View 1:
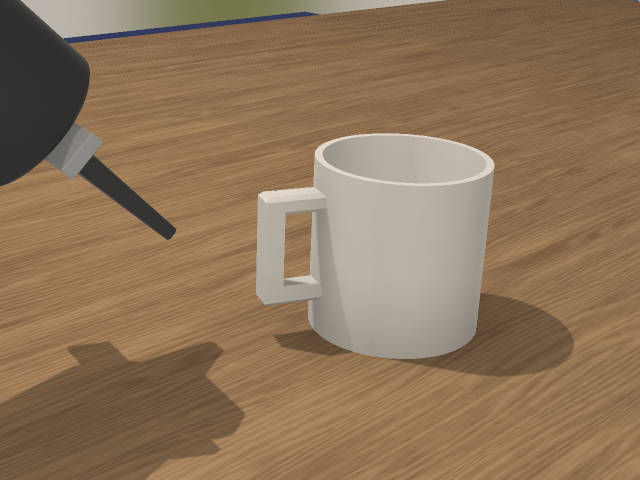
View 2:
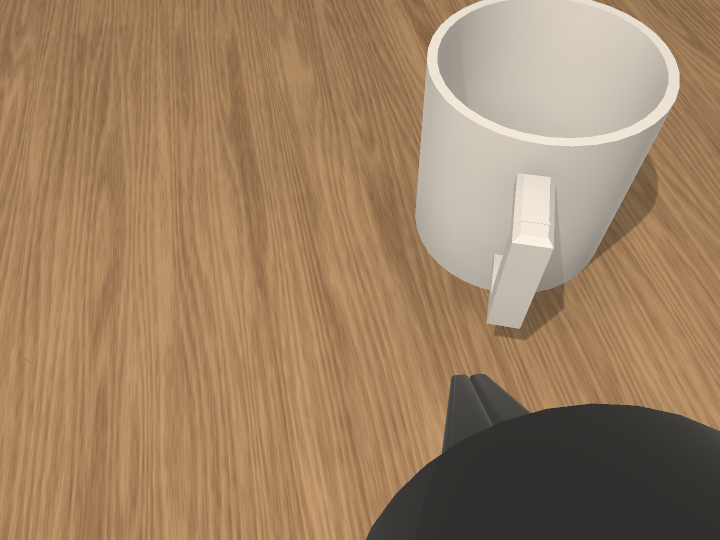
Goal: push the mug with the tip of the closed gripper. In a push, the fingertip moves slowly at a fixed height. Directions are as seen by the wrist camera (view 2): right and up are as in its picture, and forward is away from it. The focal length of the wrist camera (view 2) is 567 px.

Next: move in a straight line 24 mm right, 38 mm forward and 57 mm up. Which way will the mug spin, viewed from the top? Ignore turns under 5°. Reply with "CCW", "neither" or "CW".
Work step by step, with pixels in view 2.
The push goes from (468, 383) to (516, 197).
In view 2, it goes mostly up.
The center of mass is at (520, 173). Projected to the push's height, it's at (529, 139).
The push's line passes through the center of mass.
Pushing up, through the center of mass, slides it with almost no turn.
Answer: neither

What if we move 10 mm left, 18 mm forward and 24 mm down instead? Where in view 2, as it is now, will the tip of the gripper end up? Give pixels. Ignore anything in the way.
(425, 448)

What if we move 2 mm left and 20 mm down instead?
(463, 454)

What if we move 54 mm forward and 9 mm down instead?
(442, 378)

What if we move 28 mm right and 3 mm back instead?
(572, 386)

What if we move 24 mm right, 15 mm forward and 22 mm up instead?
(536, 302)
